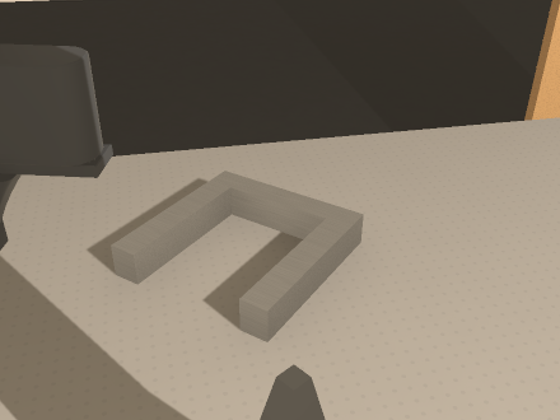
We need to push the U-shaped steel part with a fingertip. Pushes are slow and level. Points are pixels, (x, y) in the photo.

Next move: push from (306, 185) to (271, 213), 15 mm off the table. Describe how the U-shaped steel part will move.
It slides along with almost no turn.
